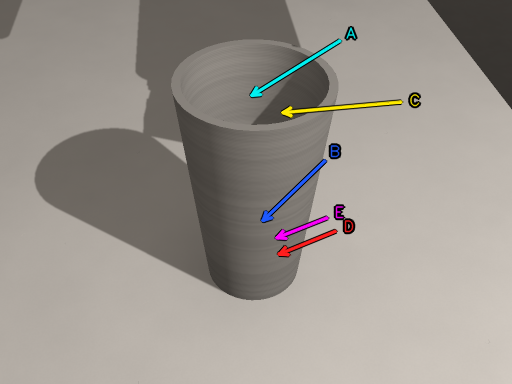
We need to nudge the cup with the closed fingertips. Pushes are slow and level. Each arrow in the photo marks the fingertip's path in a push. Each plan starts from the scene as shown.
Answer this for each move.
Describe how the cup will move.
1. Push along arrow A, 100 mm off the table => It starts to tip over.
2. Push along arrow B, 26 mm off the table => It slides along, and stays upright.
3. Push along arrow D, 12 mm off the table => It slides along, and stays upright.
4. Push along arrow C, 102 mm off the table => It starts to tip over.
